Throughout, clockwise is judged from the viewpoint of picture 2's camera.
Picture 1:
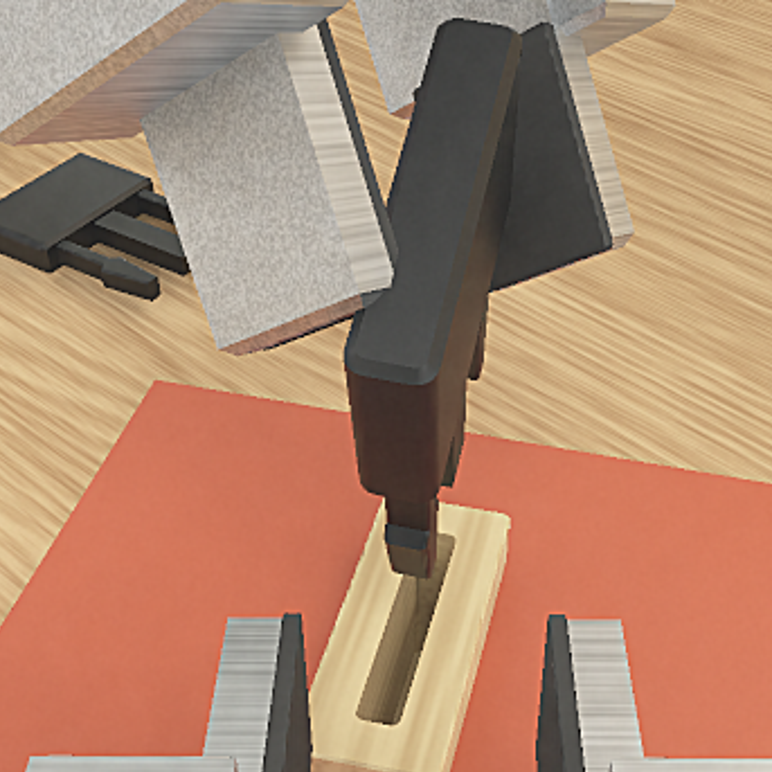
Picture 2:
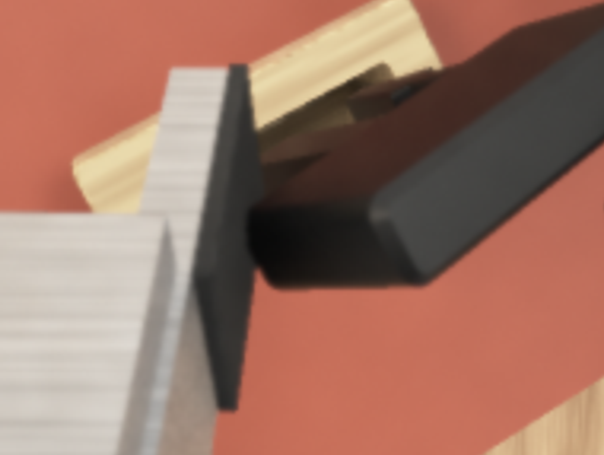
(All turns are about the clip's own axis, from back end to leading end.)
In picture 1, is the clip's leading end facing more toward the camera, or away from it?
Away
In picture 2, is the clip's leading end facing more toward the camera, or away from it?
Away
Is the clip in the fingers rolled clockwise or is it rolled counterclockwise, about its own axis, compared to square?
Counterclockwise
